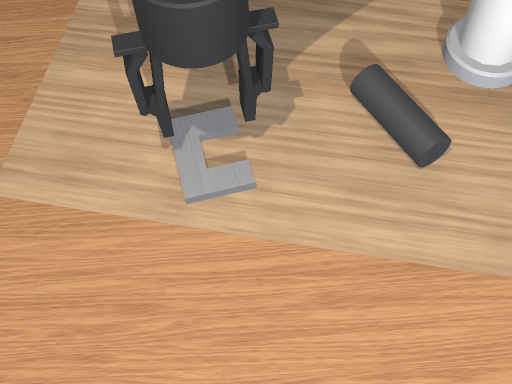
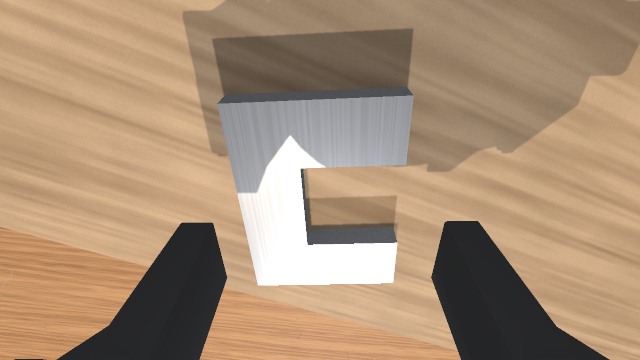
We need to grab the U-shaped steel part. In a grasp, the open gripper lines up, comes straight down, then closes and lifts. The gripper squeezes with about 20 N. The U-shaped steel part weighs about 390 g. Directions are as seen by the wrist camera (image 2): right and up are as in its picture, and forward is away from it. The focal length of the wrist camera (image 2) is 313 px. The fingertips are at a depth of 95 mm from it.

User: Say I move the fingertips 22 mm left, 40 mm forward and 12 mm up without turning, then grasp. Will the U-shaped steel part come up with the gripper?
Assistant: Yes.

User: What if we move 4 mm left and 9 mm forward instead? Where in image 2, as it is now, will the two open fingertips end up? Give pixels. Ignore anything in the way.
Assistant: (217, 246) and (415, 245)

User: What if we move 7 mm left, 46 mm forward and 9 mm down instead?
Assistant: (237, 248) and (383, 247)

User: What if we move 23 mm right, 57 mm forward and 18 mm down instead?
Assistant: (304, 262) and (440, 261)
